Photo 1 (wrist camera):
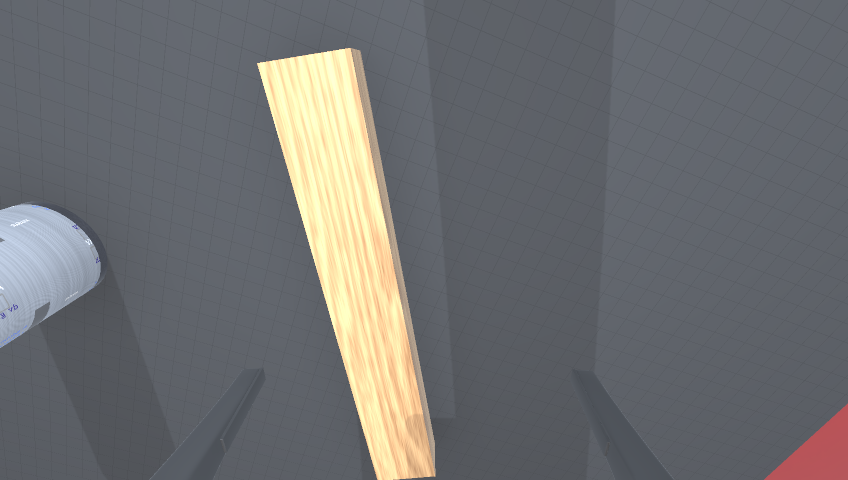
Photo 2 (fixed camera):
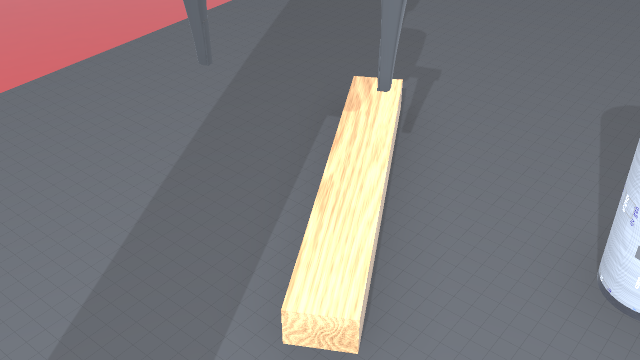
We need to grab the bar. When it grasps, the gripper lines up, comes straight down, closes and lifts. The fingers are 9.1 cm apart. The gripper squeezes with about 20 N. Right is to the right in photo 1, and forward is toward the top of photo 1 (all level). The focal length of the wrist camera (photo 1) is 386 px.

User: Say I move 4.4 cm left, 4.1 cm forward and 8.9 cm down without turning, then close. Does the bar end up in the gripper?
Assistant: Yes

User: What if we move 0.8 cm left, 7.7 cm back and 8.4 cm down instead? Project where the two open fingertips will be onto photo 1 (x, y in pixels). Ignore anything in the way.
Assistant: [330, 371] and [488, 372]

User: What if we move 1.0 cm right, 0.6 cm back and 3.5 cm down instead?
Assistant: [327, 320] and [563, 321]

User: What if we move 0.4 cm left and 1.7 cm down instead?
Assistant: [273, 337] and [542, 338]

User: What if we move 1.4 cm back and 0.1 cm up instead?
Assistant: [270, 410] and [565, 412]

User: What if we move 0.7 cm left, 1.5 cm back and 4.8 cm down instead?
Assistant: [299, 319] and [512, 319]

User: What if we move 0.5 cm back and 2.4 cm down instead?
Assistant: [293, 336] and [546, 336]

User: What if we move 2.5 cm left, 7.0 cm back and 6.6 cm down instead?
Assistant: [289, 386] and [461, 387]

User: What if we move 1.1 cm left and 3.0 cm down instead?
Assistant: [267, 315] and [515, 316]
